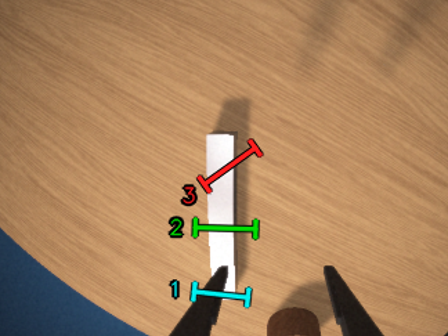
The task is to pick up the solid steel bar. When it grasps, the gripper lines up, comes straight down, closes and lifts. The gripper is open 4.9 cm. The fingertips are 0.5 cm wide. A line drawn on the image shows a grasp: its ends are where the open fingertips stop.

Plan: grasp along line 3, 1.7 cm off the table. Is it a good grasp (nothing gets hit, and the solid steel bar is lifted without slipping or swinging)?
No
